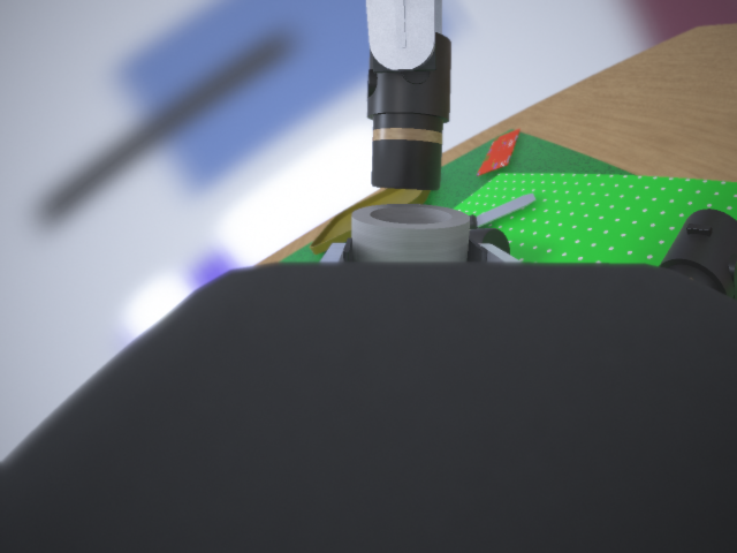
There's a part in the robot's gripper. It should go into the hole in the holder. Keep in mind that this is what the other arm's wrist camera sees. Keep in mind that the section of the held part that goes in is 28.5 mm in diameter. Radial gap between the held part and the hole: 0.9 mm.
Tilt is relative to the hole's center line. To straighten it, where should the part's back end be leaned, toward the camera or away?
It should be leaned toward the camera.
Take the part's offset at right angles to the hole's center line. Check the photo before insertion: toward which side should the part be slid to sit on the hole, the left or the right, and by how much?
The right, 2.4 mm
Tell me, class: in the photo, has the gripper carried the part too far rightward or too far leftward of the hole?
It has carried it too far leftward.
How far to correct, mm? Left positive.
-2.4 mm
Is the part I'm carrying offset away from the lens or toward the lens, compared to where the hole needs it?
It's offset away from the lens.
